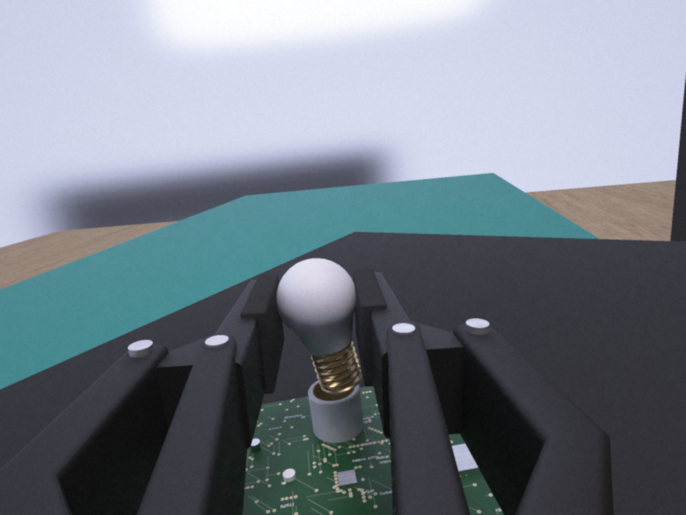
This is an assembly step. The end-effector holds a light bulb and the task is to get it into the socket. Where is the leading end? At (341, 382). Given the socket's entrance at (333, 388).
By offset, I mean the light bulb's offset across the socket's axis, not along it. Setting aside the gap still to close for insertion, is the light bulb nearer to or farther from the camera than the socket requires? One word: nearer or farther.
nearer
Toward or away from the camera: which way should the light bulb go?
Away from the camera
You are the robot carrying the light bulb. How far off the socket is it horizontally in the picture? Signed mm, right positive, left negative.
+3 mm
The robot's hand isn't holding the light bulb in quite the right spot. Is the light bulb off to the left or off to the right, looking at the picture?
It's off to the right.
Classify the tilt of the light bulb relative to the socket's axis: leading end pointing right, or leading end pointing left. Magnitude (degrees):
8° right
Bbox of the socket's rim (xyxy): [312, 377, 354, 400]
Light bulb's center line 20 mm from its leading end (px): (324, 325)
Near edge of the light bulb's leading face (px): (343, 393)
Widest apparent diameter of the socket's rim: 42 px
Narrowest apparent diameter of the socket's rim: 23 px
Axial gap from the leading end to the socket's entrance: 9 mm
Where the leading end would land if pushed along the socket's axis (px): (344, 405)
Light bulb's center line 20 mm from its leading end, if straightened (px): (334, 324)
